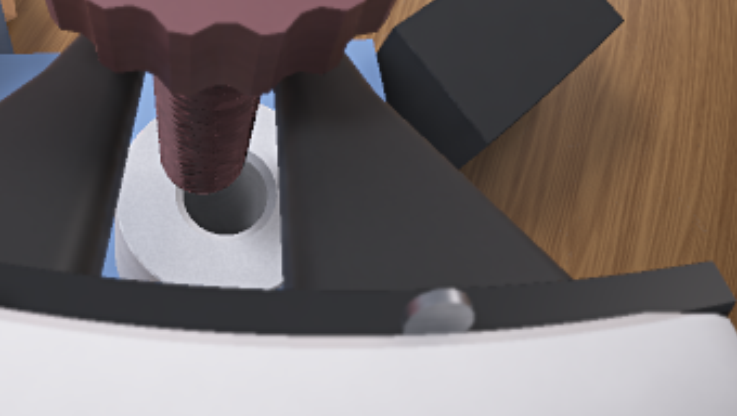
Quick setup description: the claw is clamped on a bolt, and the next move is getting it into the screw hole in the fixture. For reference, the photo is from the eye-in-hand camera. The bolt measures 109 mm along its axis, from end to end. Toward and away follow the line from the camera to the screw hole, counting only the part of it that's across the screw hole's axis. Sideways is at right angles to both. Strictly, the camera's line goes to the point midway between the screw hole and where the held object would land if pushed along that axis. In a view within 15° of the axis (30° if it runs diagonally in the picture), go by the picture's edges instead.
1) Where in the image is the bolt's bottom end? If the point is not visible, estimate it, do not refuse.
(203, 155)

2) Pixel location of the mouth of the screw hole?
(226, 192)

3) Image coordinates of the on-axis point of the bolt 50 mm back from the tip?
(209, 67)

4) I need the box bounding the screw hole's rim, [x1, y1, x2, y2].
[183, 152, 268, 233]

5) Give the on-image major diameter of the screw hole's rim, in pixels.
85 px

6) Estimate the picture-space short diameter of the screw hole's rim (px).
80 px

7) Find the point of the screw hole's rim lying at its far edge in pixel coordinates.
(241, 155)

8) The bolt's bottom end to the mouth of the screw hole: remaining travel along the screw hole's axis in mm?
11 mm

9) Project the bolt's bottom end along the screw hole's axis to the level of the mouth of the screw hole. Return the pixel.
(198, 169)

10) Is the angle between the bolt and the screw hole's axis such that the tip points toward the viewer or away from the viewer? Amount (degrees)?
away, 2 deg

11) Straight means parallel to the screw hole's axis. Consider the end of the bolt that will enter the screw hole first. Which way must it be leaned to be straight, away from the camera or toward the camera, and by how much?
Toward the camera, 2°

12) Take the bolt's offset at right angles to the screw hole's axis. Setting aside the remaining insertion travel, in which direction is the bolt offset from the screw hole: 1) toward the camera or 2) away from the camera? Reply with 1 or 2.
2

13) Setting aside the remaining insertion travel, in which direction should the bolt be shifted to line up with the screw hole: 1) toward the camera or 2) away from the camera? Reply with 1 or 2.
1

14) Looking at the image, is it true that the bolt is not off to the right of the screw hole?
Yes

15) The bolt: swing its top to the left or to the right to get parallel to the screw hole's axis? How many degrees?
right, 4 deg

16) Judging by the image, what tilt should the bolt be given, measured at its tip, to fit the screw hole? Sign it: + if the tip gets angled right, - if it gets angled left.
-4°
